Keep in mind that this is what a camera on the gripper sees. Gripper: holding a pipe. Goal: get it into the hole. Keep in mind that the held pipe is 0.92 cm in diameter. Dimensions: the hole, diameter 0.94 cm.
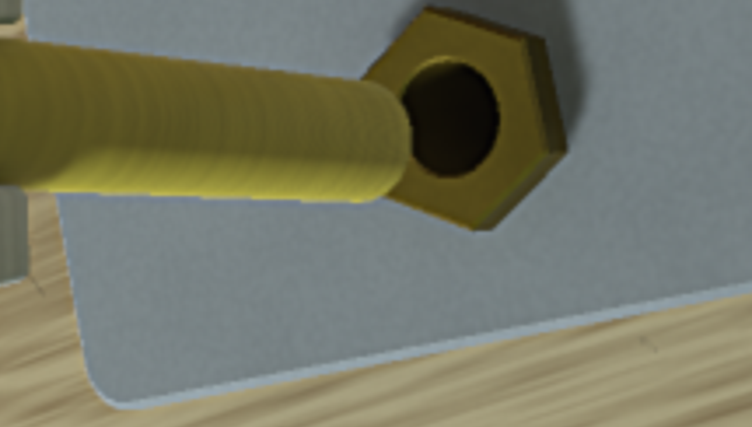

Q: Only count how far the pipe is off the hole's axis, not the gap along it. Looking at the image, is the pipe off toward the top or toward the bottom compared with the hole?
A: It's off toward the bottom of the image.

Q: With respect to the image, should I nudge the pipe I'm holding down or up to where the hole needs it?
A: up

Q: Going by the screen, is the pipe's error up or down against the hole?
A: The error is down on the screen.

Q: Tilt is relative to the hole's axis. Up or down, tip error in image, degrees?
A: Down 3°

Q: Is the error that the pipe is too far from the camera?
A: No
